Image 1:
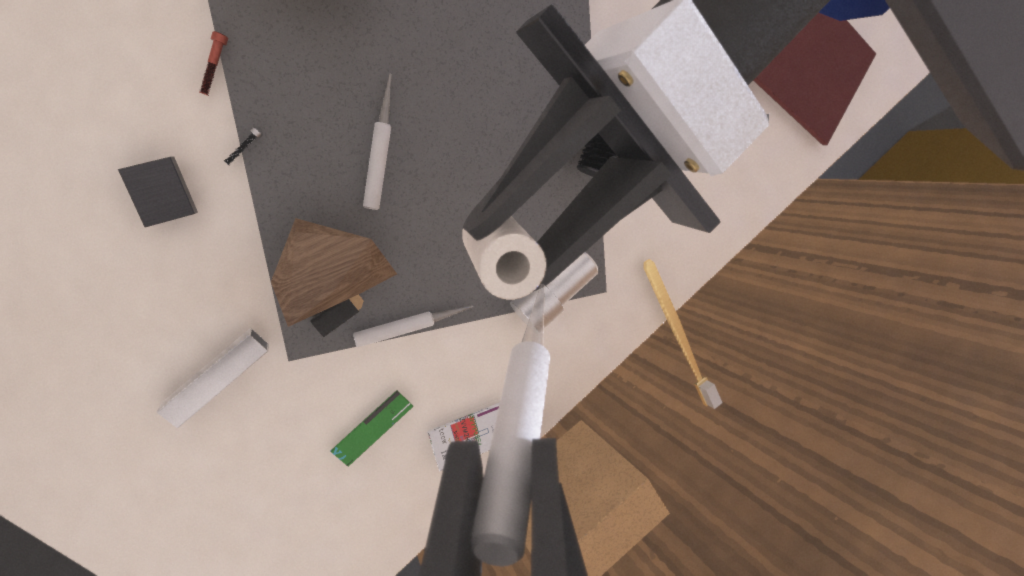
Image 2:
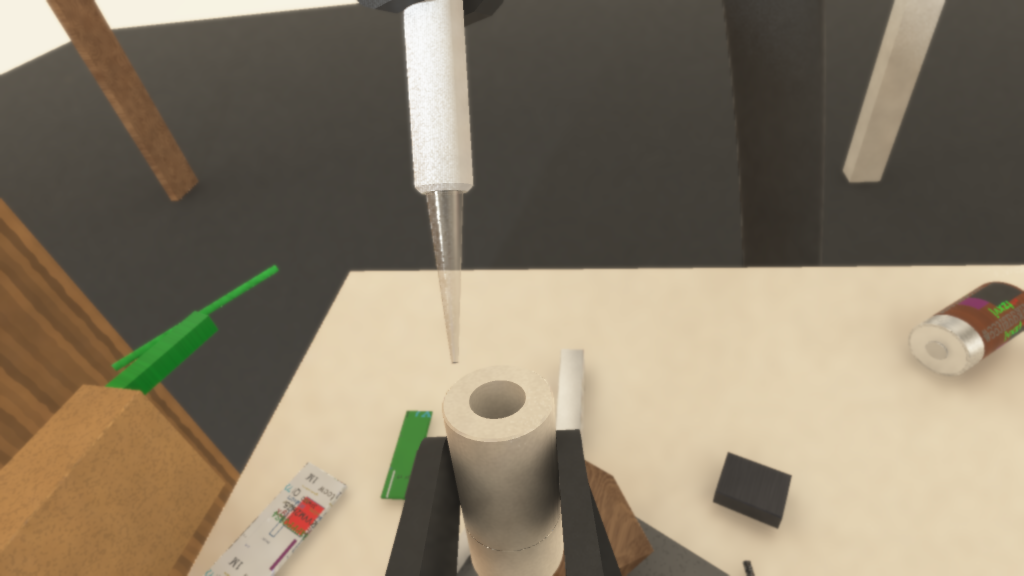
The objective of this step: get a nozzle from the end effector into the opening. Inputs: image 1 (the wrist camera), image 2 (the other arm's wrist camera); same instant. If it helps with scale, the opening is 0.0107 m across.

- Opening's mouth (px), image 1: (512,267)
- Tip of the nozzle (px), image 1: (542,285)
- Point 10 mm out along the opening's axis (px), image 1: (519,278)
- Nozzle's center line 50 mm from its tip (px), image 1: (519,419)
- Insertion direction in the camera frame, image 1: [-0.20, -0.33, 0.92]
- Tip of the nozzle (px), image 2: (454,362)
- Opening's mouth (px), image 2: (497,398)
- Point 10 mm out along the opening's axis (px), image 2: (491,355)
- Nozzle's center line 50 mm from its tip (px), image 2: (436,64)
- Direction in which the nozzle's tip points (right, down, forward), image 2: [0.05, 1.00, 0.07]
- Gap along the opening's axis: 11 mm
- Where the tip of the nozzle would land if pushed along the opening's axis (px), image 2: (463,412)
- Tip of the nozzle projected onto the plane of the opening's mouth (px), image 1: (533,273)

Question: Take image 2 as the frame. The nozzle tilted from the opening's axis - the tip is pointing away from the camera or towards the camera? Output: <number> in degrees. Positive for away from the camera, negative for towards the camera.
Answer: -25.4

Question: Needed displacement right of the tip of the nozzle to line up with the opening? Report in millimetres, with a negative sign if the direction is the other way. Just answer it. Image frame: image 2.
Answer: 6

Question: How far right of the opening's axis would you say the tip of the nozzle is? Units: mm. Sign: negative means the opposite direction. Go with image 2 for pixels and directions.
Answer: -6

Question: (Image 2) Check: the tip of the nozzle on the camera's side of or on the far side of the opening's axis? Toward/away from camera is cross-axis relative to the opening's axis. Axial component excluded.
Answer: Camera's side

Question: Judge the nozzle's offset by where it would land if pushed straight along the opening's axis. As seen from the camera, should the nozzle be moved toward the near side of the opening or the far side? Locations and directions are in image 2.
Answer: far
